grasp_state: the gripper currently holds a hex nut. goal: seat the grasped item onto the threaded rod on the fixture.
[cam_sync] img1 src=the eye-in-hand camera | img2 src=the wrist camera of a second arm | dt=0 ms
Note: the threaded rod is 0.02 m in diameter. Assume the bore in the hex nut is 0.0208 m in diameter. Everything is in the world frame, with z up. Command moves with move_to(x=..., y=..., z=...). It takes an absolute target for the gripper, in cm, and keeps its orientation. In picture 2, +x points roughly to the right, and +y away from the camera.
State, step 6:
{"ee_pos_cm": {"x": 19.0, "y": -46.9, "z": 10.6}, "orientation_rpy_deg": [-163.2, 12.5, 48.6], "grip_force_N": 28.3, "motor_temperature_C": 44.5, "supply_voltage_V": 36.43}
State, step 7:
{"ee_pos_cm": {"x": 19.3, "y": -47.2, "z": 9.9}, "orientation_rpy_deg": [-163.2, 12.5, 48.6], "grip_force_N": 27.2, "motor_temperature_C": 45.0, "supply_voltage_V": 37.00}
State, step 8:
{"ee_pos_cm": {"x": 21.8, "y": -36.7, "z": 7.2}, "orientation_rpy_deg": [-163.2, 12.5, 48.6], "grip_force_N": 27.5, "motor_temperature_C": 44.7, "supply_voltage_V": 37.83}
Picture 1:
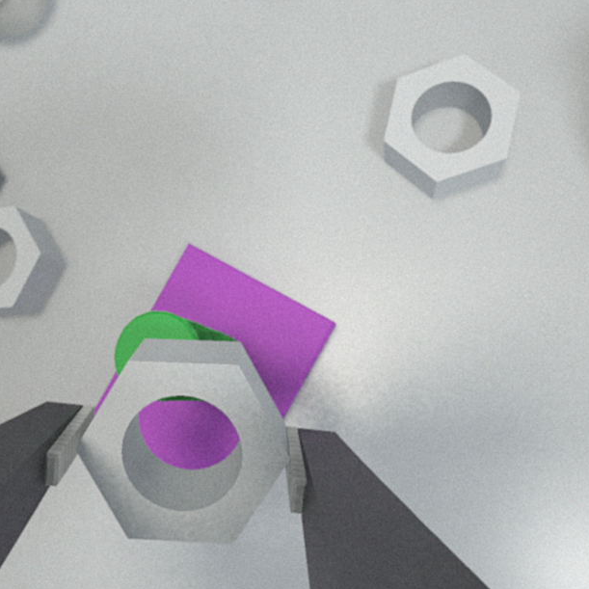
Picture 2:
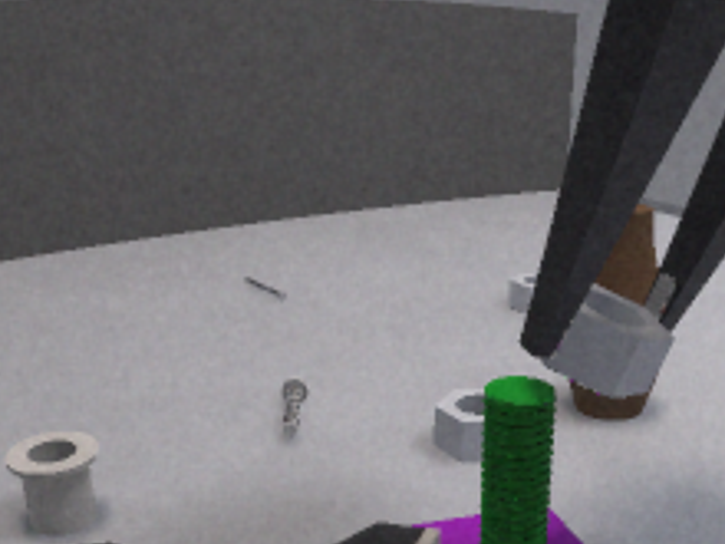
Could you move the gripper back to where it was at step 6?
move_to(x=19.0, y=-46.9, z=10.6)
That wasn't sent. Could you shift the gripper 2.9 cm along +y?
move_to(x=21.8, y=-33.8, z=7.2)
